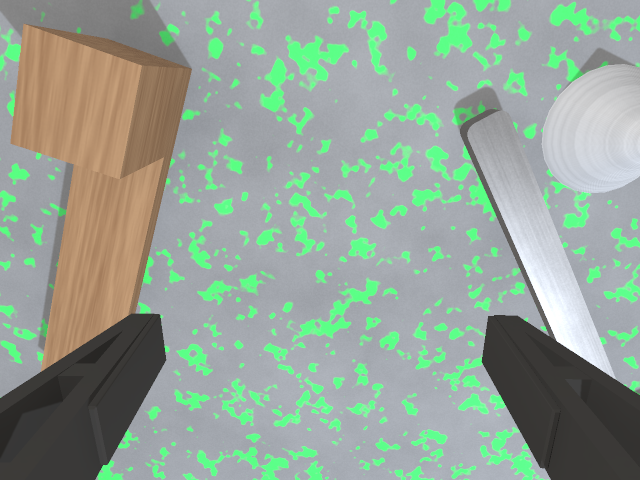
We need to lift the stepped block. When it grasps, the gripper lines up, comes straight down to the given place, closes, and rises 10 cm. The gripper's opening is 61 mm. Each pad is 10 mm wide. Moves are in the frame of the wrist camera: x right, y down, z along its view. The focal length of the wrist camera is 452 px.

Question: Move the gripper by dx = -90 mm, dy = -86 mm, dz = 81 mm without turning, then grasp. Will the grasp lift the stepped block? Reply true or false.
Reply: false

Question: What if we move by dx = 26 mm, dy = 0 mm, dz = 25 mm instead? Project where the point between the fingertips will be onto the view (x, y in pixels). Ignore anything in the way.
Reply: [427, 316]

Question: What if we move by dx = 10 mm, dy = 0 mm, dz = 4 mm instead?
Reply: [372, 333]
